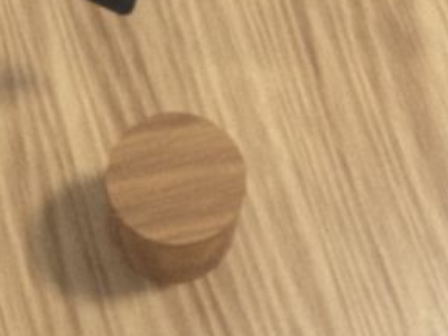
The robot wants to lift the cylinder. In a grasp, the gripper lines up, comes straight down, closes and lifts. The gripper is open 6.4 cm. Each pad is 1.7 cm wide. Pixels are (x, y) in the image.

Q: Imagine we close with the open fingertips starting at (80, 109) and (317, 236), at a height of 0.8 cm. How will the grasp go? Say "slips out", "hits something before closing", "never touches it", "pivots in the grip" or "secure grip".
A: secure grip
